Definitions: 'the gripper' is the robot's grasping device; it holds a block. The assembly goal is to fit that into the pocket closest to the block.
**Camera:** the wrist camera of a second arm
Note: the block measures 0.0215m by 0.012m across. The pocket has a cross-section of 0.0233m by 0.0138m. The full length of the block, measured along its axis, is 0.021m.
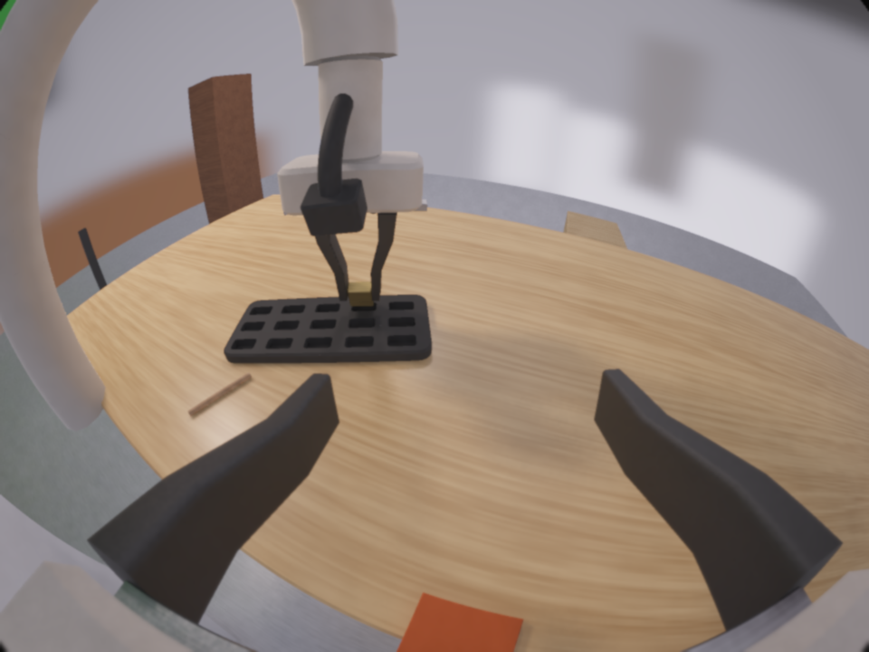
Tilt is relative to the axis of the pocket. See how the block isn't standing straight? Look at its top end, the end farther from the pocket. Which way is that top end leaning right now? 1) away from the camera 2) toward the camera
2
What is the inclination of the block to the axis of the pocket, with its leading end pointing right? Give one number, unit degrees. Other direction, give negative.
2
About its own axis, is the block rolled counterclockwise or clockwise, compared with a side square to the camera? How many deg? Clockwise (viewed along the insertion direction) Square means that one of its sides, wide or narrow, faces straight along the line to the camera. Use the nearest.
clockwise, 12°
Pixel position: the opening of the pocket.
(364, 306)
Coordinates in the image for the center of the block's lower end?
(362, 301)
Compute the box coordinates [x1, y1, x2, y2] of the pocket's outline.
[350, 302, 377, 311]
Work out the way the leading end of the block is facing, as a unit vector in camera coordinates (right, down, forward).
[-0.06, 0.58, 0.81]
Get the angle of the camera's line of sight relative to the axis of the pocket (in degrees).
56°
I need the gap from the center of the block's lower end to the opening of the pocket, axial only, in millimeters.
5.5 mm
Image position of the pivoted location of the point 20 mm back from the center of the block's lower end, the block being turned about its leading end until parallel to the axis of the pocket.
(360, 282)
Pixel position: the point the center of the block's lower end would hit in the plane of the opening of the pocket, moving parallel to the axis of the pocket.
(362, 306)
